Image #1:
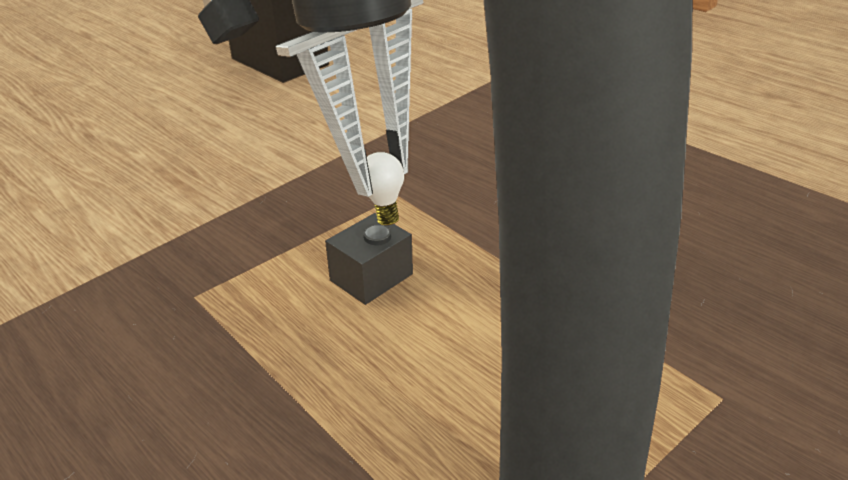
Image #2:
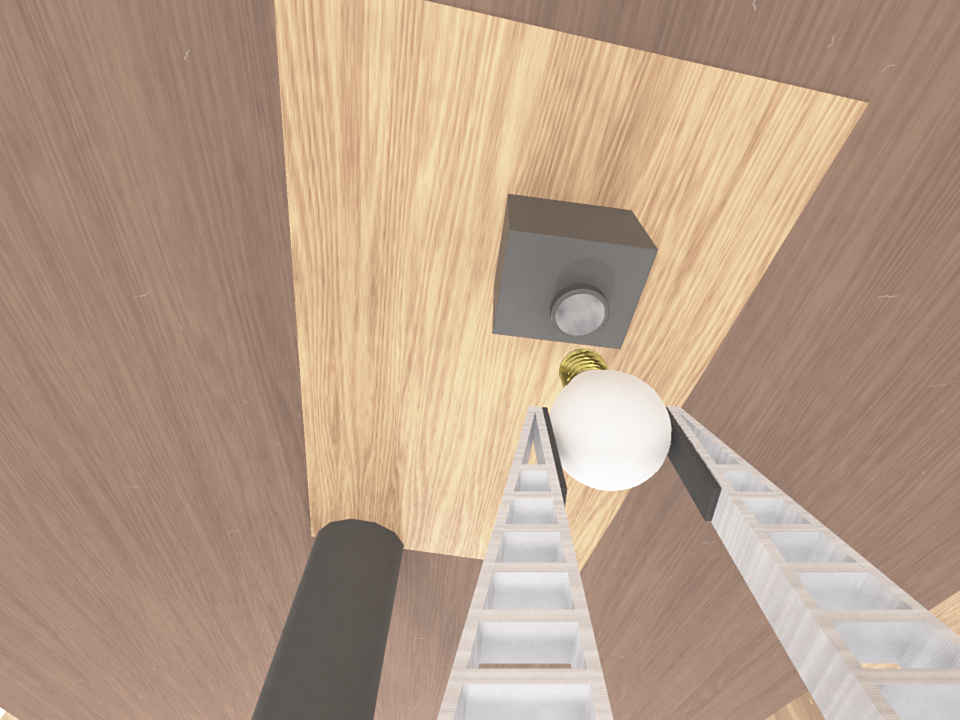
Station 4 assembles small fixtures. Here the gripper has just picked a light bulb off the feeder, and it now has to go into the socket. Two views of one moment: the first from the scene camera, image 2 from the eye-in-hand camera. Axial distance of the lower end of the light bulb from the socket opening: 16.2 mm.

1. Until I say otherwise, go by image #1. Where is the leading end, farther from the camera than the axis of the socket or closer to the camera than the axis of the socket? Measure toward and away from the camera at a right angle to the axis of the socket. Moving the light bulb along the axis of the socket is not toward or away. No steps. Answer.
closer
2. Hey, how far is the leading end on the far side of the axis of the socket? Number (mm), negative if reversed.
-8
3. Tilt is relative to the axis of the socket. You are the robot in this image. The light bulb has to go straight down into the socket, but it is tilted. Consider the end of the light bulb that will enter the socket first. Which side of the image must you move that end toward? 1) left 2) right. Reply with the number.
1
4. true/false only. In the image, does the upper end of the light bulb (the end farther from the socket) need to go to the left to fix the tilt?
false
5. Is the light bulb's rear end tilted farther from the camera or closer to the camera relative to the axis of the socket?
farther
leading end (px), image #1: [388, 220]
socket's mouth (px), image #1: [377, 232]
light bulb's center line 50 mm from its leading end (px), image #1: [378, 159]
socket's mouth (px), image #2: [580, 315]
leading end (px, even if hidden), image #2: [581, 368]
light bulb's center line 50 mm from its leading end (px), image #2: [619, 457]
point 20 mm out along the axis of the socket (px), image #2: [588, 346]
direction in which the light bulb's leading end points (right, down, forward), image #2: [0.00, -0.45, 0.89]
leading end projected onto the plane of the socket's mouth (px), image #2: [575, 342]
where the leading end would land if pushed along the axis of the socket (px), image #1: [389, 237]
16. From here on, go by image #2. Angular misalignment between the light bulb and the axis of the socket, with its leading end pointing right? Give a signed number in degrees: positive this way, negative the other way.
-5.2
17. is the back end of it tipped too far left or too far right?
right
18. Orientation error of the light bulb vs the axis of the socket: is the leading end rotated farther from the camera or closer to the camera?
farther
